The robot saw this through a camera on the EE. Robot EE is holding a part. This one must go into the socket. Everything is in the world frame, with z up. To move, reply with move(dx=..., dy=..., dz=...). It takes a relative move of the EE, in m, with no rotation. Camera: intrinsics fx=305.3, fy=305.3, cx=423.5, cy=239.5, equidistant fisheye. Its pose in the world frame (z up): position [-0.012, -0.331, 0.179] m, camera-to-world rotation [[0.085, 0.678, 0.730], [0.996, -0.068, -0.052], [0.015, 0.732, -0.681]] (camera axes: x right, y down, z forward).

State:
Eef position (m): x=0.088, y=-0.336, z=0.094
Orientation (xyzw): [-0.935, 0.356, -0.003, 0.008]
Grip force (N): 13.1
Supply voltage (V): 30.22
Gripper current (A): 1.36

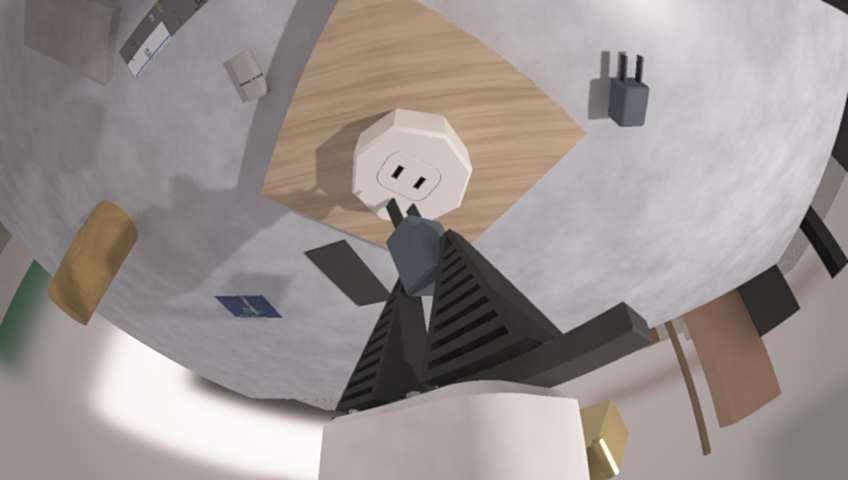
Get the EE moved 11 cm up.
move(dx=0.000, dy=0.000, dz=0.110)

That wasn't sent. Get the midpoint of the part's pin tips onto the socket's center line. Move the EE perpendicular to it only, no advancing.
move(dx=-0.007, dy=0.005, dz=0.000)
